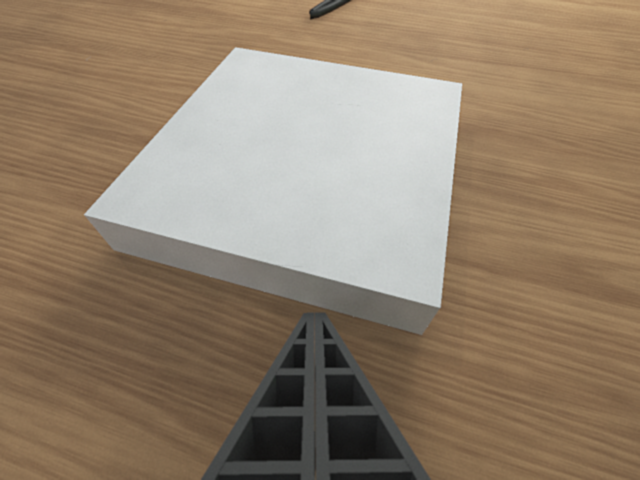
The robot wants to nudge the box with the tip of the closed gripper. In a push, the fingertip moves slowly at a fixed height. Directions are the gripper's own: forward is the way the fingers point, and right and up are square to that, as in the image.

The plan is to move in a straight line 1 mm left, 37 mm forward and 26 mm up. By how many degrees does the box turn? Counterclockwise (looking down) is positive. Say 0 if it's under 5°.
0

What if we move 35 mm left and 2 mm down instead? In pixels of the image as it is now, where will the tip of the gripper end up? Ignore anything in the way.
[210, 340]

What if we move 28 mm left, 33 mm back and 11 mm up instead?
[194, 376]
